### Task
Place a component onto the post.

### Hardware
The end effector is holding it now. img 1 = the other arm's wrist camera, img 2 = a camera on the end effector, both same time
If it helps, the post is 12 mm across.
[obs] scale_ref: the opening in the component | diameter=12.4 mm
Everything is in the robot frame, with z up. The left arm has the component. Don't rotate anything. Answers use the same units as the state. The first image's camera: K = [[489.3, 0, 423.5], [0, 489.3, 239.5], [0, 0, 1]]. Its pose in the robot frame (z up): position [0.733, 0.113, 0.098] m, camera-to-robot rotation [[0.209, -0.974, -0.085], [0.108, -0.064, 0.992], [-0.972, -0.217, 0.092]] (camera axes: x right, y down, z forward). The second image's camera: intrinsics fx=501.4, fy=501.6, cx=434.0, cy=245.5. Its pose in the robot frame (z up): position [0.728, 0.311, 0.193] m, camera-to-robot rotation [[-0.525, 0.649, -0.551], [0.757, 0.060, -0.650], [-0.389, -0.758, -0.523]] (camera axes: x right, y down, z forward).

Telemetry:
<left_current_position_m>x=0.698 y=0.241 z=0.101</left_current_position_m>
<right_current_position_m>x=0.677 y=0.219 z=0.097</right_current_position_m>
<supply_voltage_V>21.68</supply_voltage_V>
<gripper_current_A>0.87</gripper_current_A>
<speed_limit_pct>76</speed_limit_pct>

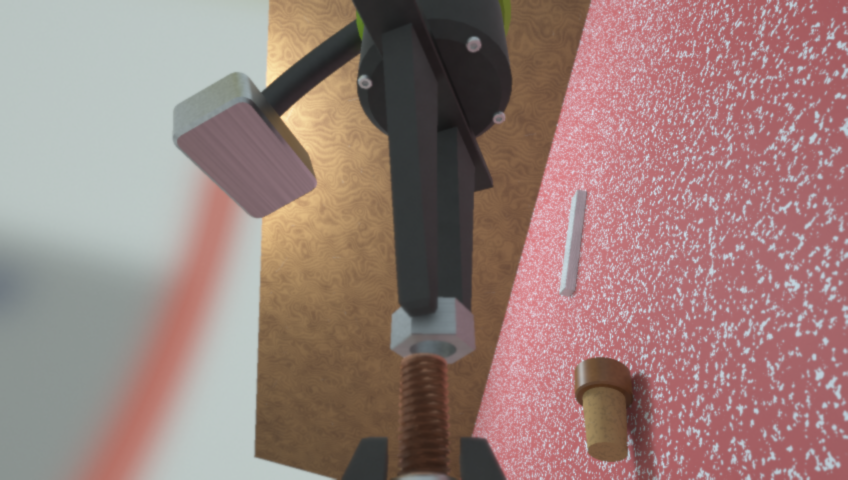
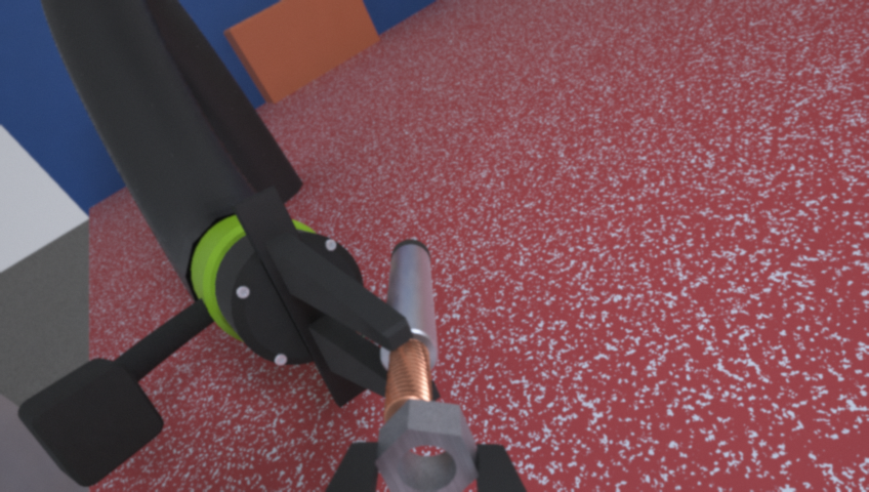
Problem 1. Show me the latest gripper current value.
0.87 A

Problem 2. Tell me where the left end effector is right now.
x=0.698 y=0.241 z=0.101

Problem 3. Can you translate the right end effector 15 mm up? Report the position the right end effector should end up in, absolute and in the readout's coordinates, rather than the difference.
x=0.677 y=0.219 z=0.112

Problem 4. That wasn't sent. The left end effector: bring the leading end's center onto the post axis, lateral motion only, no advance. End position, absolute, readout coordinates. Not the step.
x=0.700 y=0.238 z=0.104
